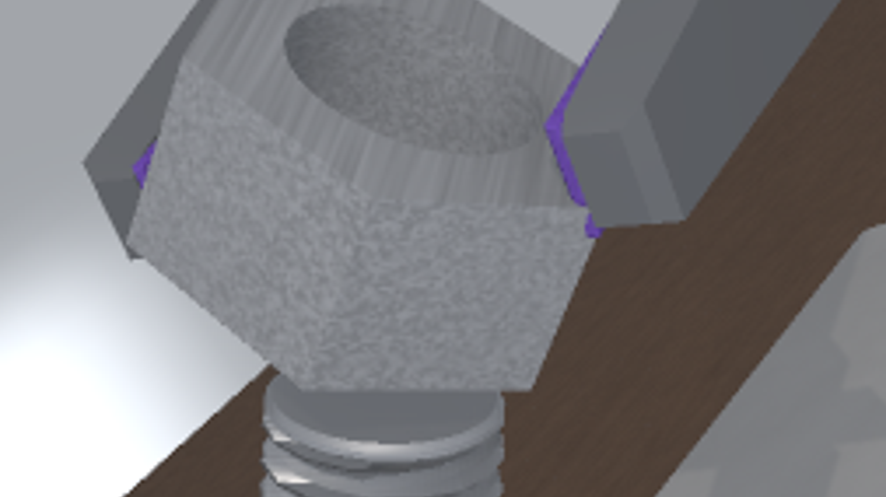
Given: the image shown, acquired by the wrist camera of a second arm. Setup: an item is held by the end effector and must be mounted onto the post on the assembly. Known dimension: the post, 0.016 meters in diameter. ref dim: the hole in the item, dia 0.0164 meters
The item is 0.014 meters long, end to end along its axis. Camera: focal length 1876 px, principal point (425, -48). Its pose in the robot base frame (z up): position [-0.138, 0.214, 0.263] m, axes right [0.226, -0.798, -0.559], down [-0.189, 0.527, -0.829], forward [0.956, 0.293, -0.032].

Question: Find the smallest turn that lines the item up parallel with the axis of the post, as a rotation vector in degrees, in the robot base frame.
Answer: [-18, 7, 5]
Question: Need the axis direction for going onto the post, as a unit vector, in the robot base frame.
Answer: [0.00, 0.61, -0.79]
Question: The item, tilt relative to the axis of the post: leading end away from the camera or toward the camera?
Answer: away
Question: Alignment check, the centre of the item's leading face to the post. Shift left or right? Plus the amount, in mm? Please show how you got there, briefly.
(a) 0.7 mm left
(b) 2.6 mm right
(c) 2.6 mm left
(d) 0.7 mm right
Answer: Leading end at (349, 255), post at (384, 391)
Gap along the axis ≈ 9.0 mm
Pushed straight on, it lands at (344, 388)
Its miss has a component of 40.1 px left
Scale that way ≈ 15.6 px/mm
Offset = 40.1 / 15.6 = 2.6 mm
Answer: b
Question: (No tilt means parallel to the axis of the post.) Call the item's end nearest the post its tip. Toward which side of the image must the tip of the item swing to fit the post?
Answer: Right
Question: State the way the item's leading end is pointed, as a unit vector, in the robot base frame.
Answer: [0.15, 0.82, -0.56]
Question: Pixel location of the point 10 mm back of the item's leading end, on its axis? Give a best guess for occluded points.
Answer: (396, 125)
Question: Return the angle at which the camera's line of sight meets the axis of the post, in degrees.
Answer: 65
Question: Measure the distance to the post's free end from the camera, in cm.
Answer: 12.3 cm
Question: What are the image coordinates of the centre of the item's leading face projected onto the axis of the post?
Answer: (390, 258)
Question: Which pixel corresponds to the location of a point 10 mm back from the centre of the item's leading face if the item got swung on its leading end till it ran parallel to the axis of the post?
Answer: (354, 103)
